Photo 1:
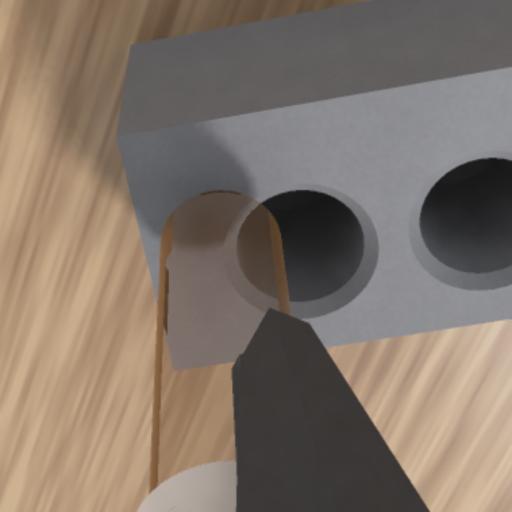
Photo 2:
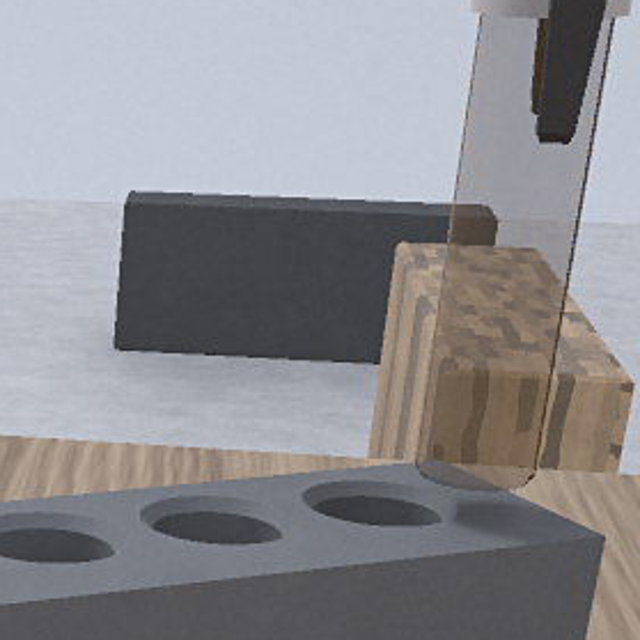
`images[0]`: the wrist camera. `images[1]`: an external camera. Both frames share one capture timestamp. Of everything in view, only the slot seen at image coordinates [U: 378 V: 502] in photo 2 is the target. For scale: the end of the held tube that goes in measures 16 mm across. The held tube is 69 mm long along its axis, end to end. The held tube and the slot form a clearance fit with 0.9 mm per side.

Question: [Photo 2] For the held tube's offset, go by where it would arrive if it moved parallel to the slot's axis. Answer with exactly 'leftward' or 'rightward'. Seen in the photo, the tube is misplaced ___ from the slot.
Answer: rightward
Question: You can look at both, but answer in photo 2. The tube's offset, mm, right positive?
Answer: 12.0 mm
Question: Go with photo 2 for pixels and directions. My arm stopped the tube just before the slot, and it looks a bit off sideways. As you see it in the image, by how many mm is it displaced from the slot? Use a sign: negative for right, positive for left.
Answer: -12.0 mm
